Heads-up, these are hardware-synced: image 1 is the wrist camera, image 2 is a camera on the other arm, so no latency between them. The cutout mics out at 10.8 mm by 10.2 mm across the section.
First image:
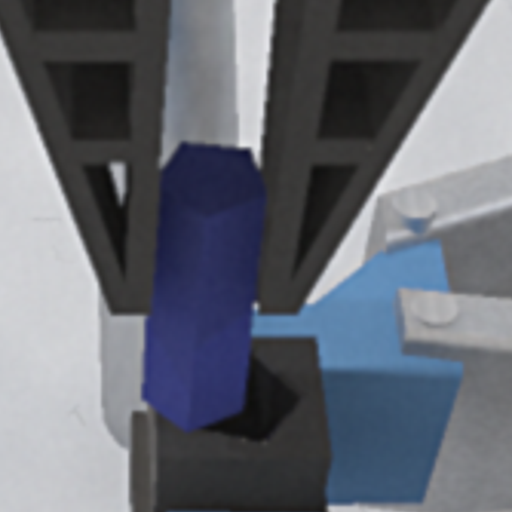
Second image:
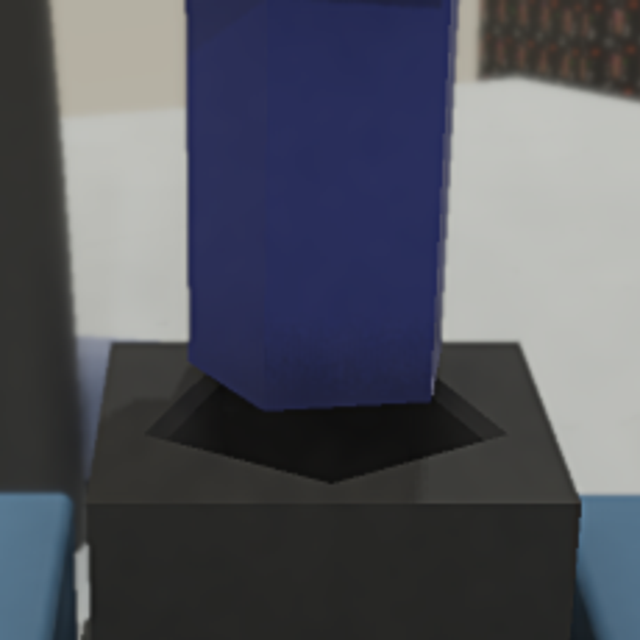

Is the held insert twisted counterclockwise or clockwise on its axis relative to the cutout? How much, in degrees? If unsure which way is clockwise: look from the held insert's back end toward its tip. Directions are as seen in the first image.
27 degrees clockwise
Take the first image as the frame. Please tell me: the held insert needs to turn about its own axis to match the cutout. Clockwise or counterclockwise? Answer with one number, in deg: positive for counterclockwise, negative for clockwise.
27
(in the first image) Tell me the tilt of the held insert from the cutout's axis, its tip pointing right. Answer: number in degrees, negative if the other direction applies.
0
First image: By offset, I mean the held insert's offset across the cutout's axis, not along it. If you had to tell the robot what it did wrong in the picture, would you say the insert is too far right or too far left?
I'd say it's too far left.
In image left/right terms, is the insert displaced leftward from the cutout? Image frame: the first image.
Yes
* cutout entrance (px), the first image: (239, 395)
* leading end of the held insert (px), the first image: (193, 392)
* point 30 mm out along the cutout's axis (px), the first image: (271, 126)
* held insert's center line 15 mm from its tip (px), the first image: (203, 269)
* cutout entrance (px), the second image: (323, 413)
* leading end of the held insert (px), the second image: (324, 368)
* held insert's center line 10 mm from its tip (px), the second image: (331, 69)
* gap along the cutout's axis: 0.02 cm
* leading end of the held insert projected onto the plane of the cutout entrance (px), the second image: (324, 372)
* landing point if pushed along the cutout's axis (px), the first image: (193, 393)
